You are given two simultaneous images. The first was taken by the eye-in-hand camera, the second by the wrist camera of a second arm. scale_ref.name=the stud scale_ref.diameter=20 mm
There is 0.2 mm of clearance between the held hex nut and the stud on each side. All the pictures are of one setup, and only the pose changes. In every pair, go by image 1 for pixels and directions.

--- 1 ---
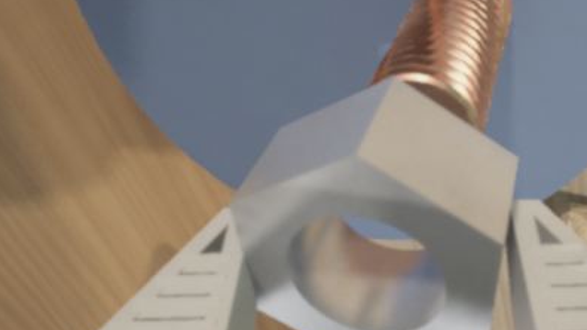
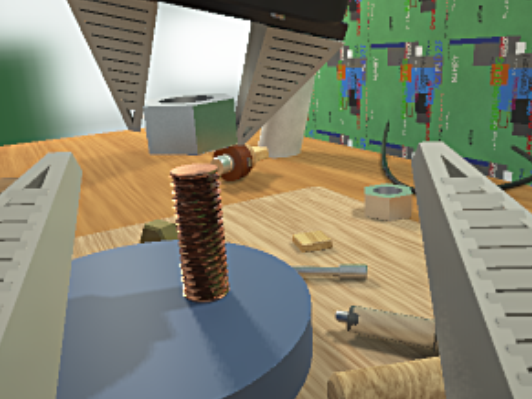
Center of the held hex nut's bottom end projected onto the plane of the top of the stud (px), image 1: [411, 157]
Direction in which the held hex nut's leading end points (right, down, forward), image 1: [0.23, -0.69, 0.68]

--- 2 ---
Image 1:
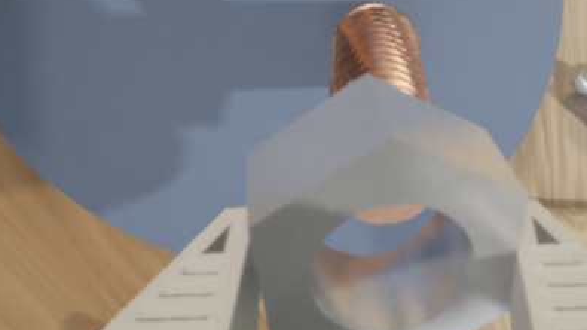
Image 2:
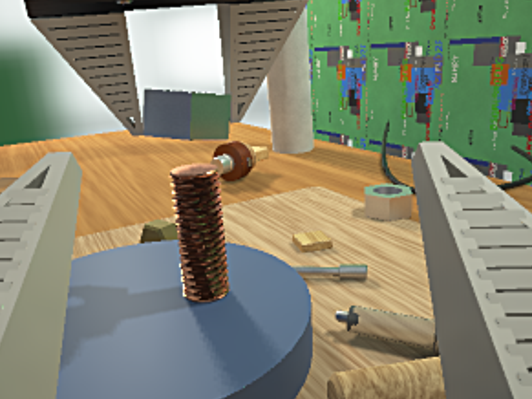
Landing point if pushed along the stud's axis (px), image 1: [370, 150]
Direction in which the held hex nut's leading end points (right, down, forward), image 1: [-0.19, -0.64, 0.75]
